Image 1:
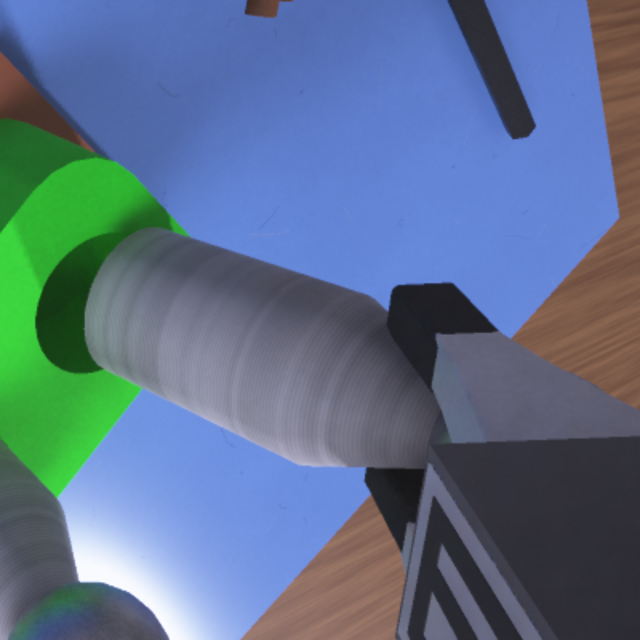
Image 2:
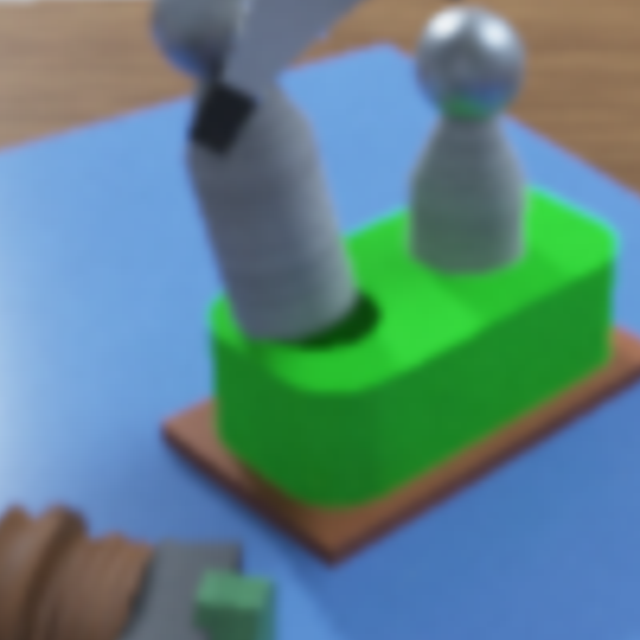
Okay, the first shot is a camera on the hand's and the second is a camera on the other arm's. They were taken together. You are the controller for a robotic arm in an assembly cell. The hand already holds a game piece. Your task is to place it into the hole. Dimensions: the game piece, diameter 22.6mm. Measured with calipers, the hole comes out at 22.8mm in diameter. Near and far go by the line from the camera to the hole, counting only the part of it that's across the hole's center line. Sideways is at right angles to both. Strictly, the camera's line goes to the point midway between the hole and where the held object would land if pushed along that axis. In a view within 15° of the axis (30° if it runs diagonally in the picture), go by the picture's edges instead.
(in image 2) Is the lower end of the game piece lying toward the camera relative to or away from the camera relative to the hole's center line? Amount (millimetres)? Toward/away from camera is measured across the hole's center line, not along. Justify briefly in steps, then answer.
Image 2: leading end at (294, 304), hole at (319, 315)
Image 1: leading end at (135, 300), hole at (101, 304)
Let g be the gap along the axis, d the offset away from image 2's camera, and s the offset to the right in image 2
s ≈ -4.4 mm
In image 2 it looks 2.0 mm out along the axis: 0.84 g + 0.54 d = 2.0
In image 1 it looks -3.5 mm across the axis (down is positive): 0.7 d + 0.72 s = -3.5
Solving: g = 2.7 mm, d = -0.5 mm
=> toward, 0.5 mm
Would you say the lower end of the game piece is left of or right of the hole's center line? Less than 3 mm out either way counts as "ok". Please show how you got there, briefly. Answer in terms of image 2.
Leading end at (294, 304), hole at (319, 315)
Gap along the axis ≈ 2.8 mm
Pushed straight in, it lands at (294, 318)
Its miss has a component of 24.7 px left
Scale that way ≈ 5.64 px/mm
Offset = 24.7 / 5.64 = 4.4 mm
=> left
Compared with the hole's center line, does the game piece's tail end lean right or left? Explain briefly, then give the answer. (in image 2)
Leading end at (294, 304)
50 mm back along its center line: (222, 50)
If it were straight, that would be at (284, 42)
The difference has a component of 62.7 px left
At about 6.17 px/mm, that's 62.7 / 6.17 = 10.2 mm
Its tail end leans asin(10.2 / 50) = 12° that way, so its leading end points right
=> left
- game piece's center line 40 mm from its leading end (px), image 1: (388, 402)
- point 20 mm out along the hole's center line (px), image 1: (186, 362)
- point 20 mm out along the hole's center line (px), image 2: (316, 217)
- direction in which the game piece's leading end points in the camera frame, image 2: [0.17, 0.83, 0.53]
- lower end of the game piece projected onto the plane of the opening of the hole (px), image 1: (124, 293)
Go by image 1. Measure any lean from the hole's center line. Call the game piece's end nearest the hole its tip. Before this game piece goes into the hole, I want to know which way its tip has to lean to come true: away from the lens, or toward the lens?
Away from the lens
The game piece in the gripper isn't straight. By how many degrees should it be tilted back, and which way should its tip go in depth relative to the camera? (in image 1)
8°, tip away from the camera
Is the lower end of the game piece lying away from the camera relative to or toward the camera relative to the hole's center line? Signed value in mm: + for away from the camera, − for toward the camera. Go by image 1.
+2.8
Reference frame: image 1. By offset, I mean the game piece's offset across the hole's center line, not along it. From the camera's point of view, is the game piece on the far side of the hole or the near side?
The far side
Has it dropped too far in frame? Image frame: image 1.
No
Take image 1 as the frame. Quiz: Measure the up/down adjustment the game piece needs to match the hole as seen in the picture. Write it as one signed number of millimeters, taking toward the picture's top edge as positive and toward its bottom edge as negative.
-3.4 mm
